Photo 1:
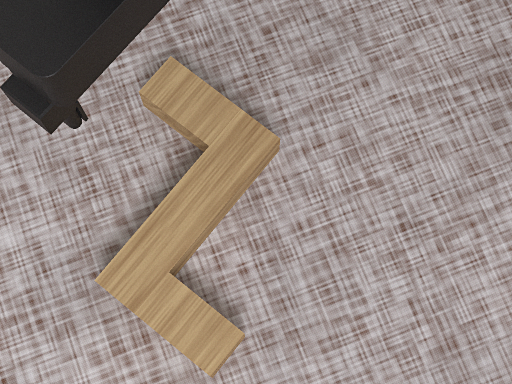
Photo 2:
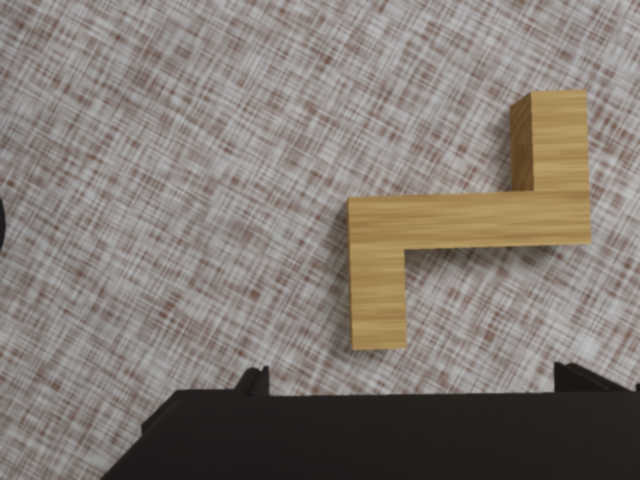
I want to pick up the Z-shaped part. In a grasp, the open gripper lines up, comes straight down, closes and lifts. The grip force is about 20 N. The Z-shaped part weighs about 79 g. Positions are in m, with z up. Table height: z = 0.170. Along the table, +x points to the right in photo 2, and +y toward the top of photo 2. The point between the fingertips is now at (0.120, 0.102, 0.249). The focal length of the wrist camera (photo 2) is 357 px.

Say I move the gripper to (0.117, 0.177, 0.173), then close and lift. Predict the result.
A finger hits the Z-shaped part on the way in.

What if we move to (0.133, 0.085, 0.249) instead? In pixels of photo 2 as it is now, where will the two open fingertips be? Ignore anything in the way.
(306, 436) and (591, 433)

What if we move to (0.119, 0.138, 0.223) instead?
(277, 276) and (510, 271)

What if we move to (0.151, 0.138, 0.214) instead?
(352, 274) and (574, 270)

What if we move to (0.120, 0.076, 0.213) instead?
(282, 412) and (502, 409)

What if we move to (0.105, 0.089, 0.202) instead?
(254, 373) and (458, 370)

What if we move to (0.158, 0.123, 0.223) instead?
(368, 311) and (605, 307)

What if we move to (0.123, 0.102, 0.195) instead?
(294, 342) and (491, 339)

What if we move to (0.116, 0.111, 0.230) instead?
(267, 345) and (512, 341)
